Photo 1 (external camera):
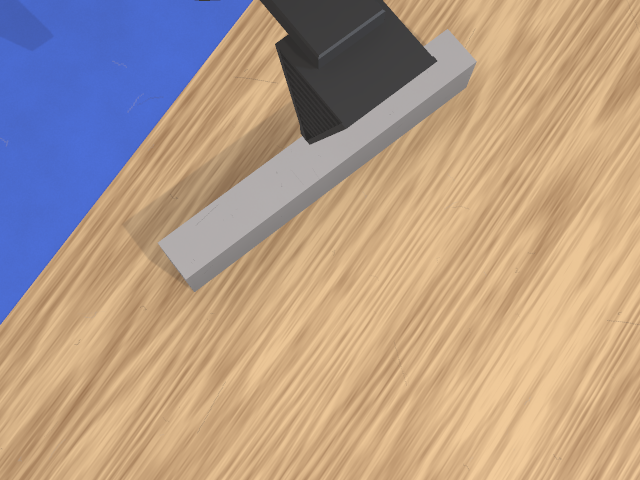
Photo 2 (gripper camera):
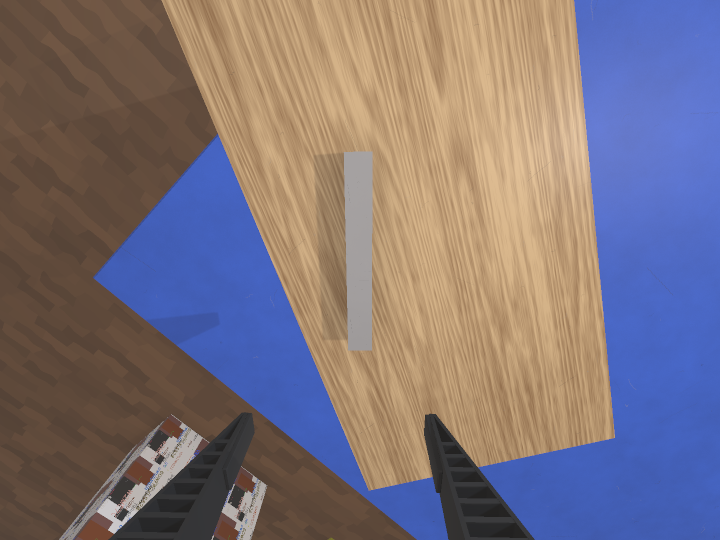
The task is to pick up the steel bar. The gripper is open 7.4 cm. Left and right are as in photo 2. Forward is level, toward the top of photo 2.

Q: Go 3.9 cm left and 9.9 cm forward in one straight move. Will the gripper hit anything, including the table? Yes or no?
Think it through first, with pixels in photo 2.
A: Path of the gripper's tip: [338, 423] to [218, 187]
Height above the table: 17.4 cm to 17.4 cm
Nothing is in the way.
Answer: No
